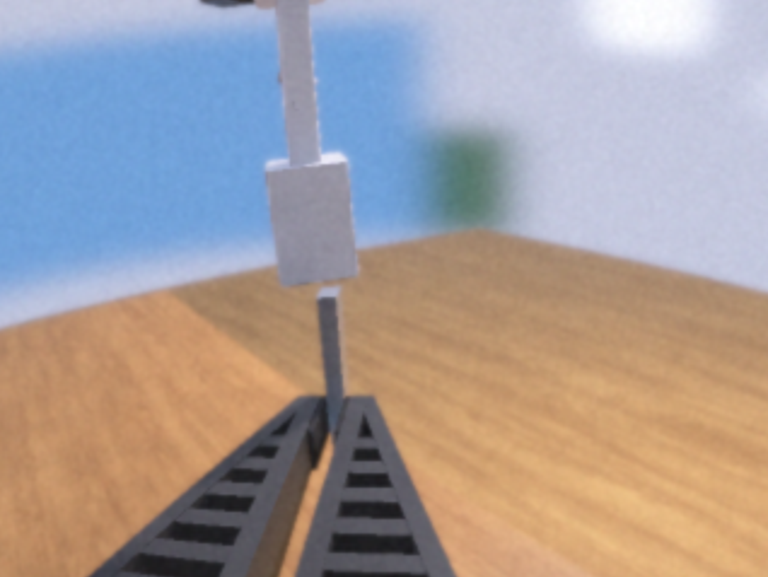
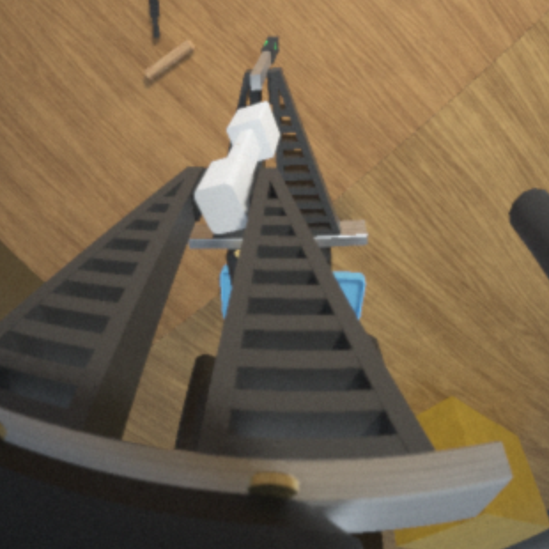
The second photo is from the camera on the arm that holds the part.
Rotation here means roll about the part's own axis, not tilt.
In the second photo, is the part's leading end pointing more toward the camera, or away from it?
away
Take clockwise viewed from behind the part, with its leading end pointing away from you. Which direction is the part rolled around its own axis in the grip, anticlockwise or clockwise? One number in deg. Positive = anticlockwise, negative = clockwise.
18.2
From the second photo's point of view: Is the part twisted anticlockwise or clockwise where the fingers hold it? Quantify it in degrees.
18.2° anticlockwise
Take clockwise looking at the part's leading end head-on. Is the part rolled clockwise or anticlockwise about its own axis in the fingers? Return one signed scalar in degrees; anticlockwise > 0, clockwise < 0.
-18.2
